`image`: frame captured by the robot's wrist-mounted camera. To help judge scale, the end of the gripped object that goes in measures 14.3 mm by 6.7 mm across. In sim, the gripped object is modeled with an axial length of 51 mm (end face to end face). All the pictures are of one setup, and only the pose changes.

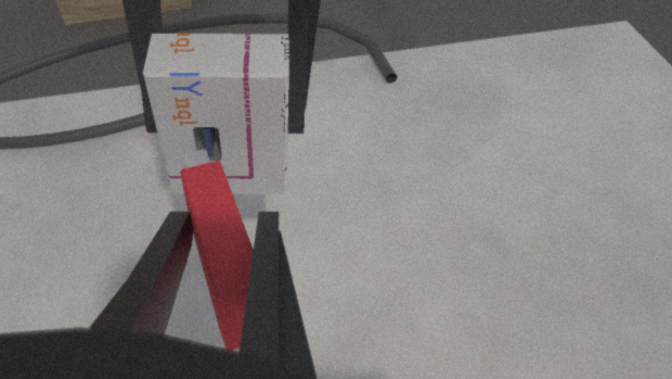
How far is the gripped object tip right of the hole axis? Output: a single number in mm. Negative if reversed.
-2.1
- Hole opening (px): [208, 144]

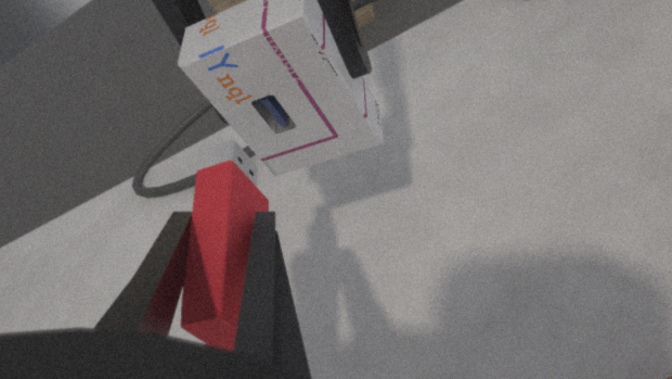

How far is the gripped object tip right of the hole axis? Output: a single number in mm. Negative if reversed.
-9.6
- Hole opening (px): [274, 115]

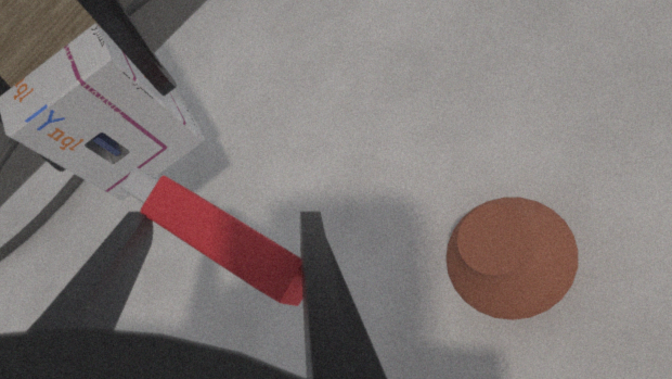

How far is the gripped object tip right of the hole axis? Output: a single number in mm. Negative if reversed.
4.6
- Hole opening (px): [107, 148]

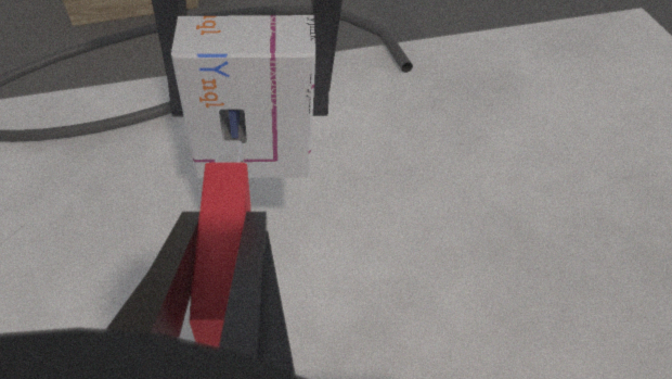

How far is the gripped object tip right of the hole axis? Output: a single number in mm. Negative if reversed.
0.0
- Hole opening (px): [233, 126]

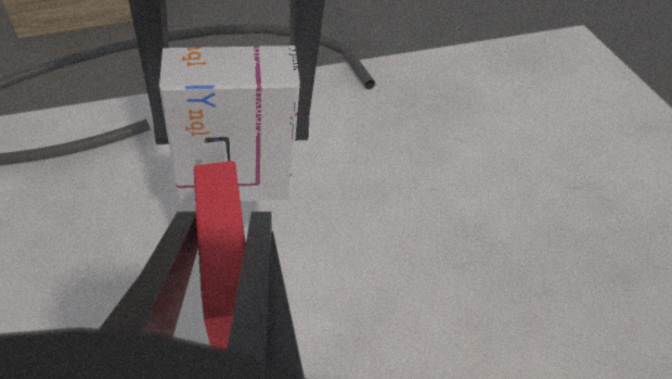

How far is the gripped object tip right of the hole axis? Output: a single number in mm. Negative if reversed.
-0.7
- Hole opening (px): [217, 153]

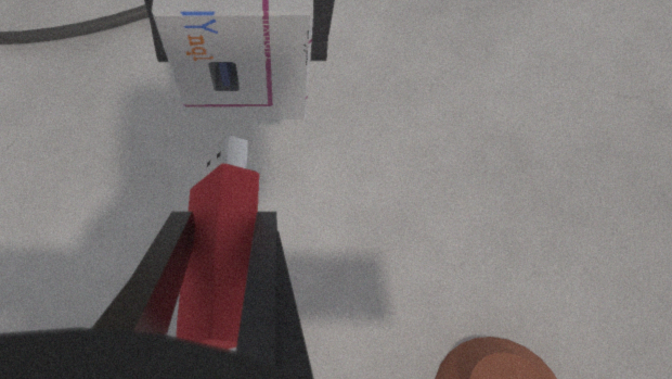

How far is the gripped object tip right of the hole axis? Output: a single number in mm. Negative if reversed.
1.3
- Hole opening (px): [224, 77]

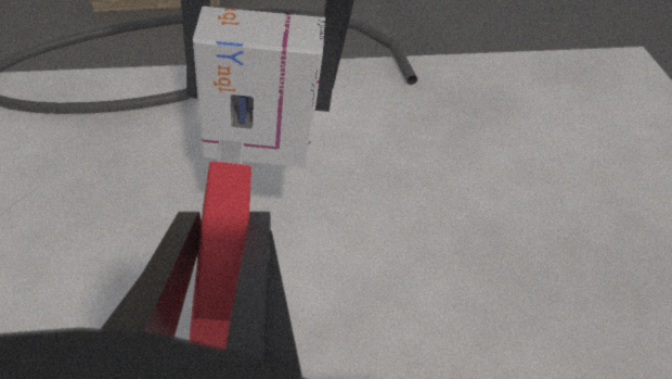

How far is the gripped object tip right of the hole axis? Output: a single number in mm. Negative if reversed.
-1.5
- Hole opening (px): [241, 112]

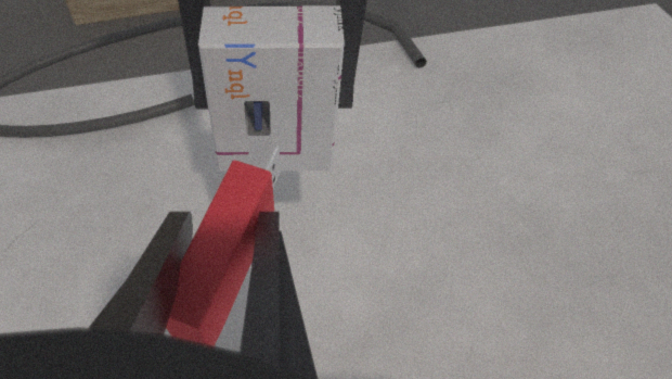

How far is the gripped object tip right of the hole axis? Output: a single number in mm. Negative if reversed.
3.4
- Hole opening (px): [257, 118]
